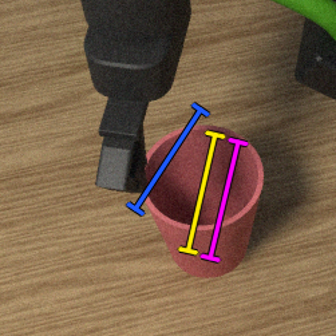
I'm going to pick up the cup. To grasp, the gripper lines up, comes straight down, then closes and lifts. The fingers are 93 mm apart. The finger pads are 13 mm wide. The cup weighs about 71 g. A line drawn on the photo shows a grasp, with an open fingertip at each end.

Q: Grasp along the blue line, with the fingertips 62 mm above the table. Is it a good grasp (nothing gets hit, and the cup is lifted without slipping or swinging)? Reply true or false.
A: false
